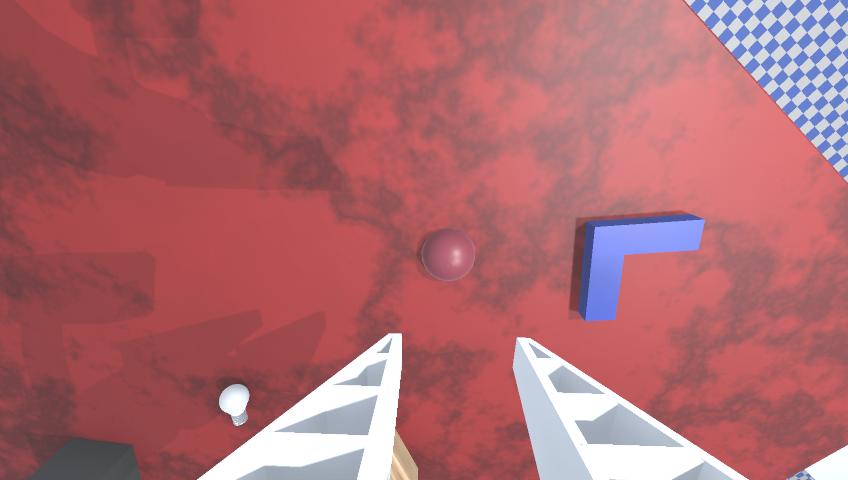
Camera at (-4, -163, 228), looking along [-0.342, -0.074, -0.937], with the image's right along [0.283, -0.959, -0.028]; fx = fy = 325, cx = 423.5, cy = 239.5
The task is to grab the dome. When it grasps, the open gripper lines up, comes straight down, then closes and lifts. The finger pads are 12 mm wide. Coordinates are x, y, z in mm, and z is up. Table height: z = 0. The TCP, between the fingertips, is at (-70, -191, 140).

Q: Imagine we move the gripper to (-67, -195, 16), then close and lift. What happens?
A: The fingers miss it, and close on air.

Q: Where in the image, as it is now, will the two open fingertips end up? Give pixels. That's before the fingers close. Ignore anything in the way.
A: (425, 226) and (479, 227)

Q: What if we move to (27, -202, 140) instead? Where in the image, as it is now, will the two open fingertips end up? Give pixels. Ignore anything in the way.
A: (557, 28) and (721, 31)

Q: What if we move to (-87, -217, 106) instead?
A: (453, 342) and (535, 345)

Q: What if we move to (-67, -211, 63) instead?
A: (450, 260) and (517, 262)

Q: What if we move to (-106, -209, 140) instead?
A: (423, 436) and (524, 439)
